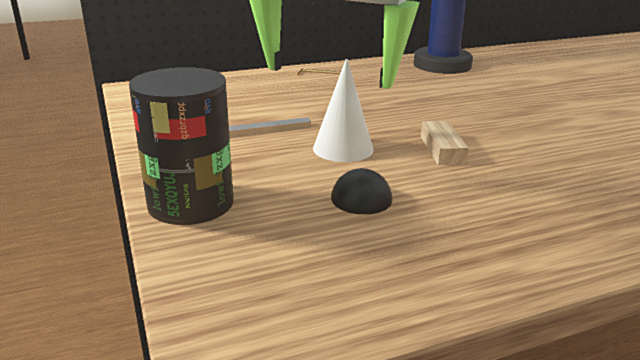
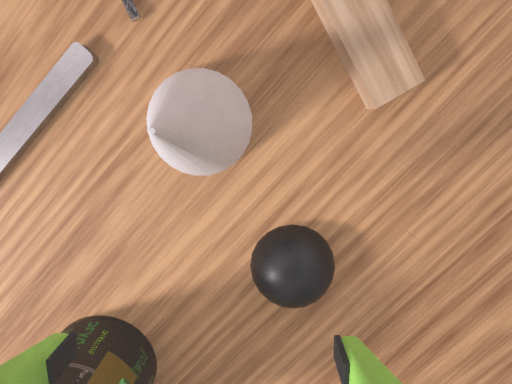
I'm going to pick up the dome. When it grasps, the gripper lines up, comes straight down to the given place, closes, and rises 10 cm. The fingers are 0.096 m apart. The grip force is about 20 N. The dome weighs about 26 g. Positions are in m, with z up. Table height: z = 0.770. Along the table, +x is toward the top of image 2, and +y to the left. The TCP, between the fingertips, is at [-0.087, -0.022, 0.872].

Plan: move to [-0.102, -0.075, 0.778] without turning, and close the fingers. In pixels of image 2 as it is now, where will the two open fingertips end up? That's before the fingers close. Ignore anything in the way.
[236, 272] and [388, 273]

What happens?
It's held firmly, and lifts cleanly.

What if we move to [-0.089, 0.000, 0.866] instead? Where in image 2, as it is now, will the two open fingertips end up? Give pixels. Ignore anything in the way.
[29, 336] and [273, 339]

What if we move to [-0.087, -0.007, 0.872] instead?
[40, 341] and [295, 344]

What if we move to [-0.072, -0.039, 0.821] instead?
[158, 252] and [349, 254]
